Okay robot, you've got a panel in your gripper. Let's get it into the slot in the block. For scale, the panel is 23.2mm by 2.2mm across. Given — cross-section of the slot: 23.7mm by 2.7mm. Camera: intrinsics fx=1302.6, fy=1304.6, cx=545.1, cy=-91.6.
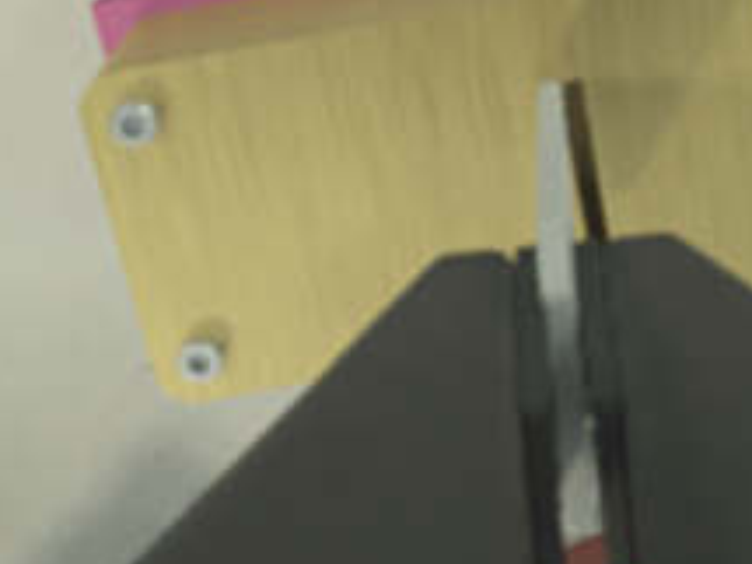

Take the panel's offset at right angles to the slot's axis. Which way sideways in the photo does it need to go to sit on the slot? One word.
right

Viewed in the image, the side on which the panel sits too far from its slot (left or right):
Left

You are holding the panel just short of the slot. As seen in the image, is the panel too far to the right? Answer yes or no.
No

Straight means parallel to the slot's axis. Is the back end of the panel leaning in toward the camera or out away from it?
toward

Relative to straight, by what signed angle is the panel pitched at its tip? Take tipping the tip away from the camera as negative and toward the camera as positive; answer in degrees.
-9°

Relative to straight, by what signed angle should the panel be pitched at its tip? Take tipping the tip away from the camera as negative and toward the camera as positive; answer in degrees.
+9°

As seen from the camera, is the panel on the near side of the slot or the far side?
near

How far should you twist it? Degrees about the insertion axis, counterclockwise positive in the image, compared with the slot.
+5

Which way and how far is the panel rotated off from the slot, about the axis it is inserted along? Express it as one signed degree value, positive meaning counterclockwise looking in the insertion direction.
-5°

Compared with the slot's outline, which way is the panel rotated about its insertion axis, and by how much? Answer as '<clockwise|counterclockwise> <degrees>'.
clockwise 5
